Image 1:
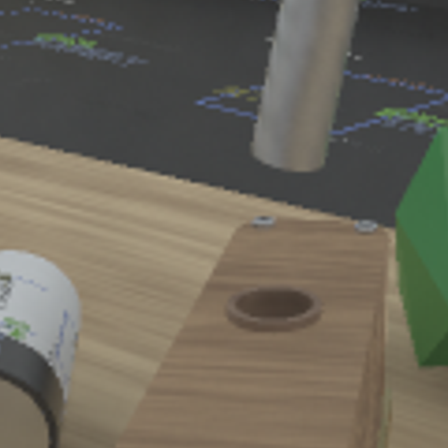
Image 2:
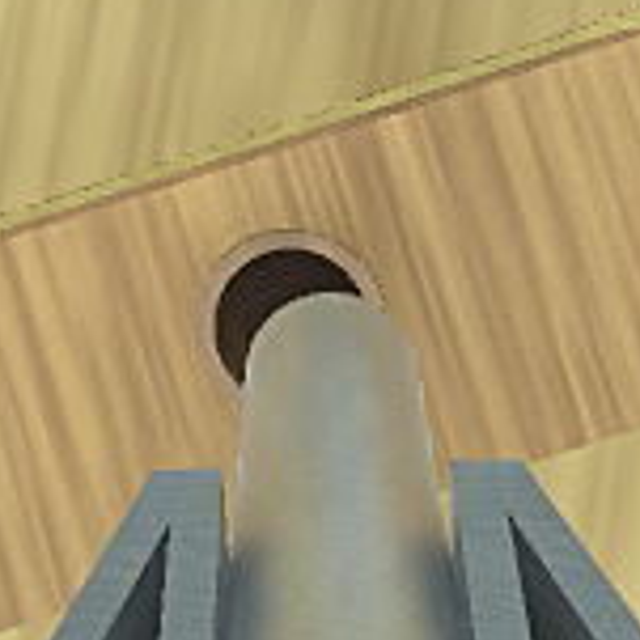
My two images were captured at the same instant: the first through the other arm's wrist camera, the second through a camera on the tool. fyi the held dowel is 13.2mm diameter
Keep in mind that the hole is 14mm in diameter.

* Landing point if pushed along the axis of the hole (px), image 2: [330, 331]
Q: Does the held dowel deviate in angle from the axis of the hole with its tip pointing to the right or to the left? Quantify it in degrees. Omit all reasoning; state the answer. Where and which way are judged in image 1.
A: Left, 10.1 deg
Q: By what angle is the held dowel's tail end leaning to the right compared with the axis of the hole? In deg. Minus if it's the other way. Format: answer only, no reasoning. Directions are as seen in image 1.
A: +10.1
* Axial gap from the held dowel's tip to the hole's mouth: 26.9 mm
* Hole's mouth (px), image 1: [274, 303]
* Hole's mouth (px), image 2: [291, 327]
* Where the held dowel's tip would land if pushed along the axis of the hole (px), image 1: [285, 296]
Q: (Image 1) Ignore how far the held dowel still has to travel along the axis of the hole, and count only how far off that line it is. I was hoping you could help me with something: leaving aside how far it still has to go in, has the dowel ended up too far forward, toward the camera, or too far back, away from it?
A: back
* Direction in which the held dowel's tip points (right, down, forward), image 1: [-0.23, 0.94, 0.26]
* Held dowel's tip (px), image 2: [332, 377]
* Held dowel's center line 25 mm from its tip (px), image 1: [315, 24]
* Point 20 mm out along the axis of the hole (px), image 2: [286, 358]
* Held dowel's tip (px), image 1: [287, 156]
